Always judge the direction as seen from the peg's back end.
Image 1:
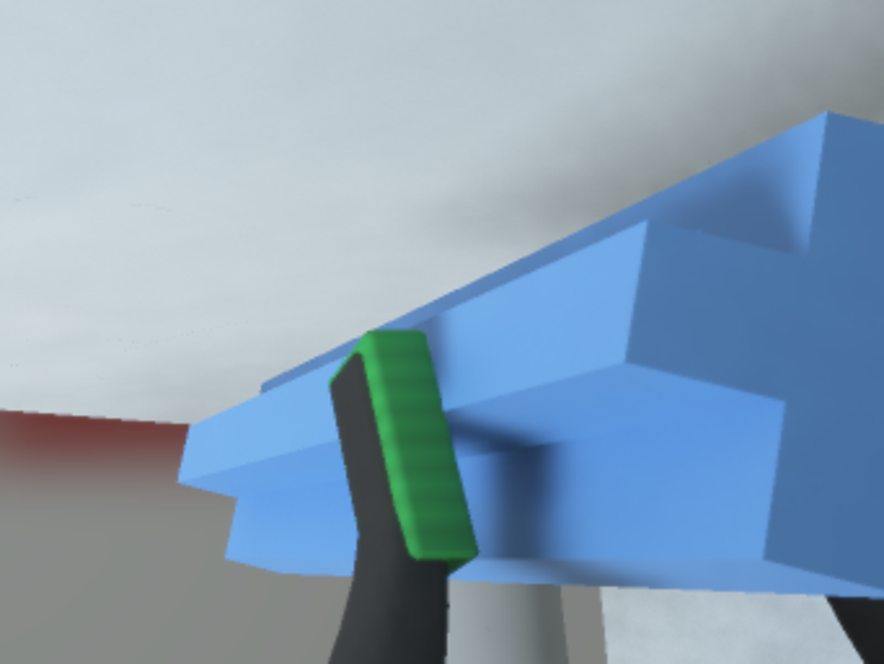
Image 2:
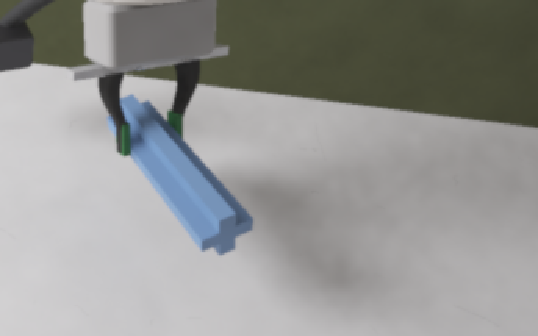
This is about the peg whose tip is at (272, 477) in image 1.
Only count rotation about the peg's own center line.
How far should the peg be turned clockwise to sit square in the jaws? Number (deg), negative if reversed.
-15
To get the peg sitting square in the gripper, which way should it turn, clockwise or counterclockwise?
Counterclockwise
